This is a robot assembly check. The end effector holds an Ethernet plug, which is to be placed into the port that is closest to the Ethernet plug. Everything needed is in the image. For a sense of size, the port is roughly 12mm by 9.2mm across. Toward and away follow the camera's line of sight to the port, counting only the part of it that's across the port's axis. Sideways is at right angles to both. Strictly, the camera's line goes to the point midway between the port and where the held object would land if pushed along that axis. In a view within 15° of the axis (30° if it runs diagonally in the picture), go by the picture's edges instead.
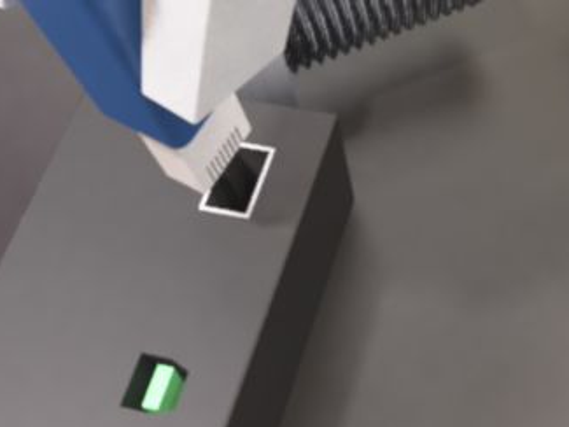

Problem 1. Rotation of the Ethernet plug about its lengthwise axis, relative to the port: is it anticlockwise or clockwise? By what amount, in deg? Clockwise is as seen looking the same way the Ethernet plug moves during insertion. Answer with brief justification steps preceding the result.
Across its lower end, its midline runs from (187, 185) to (232, 120)
Matched to the port, that would run from (197, 189) to (222, 117)
So it's rolled about 16° clockwise
Answer: 16° clockwise

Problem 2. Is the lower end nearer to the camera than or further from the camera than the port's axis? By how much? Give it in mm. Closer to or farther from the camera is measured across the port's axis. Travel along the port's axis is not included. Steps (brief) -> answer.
Lower end at (210, 153), port at (237, 178)
Gap along the axis ≈ 11.0 mm
Pushed straight in, it lands at (230, 199)
Its miss has a component of 16.7 px nearer to the camera
Scale that way ≈ 5.32 px/mm
Offset = 16.7 / 5.32 = 3.1 mm
Answer: 3.1 mm nearer

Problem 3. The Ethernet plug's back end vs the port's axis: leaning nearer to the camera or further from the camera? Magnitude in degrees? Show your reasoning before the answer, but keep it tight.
Lower end at (210, 153)
20 mm back along its center line: (157, 61)
If it were straight, that would be at (163, 45)
The difference has a component of 11.7 px nearer to the camera
At about 6.33 px/mm, that's 11.7 / 6.33 = 1.8 mm
Its back end leans asin(1.8 / 20) = 5° that way, so its lower end points further from the camera
Answer: 5° nearer

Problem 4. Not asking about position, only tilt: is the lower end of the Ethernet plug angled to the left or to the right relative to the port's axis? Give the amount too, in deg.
4° right

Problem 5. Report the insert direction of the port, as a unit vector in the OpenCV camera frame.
[0.06, 0.38, 0.92]

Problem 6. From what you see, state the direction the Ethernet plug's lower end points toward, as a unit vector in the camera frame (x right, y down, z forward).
[0.08, 0.27, 0.96]
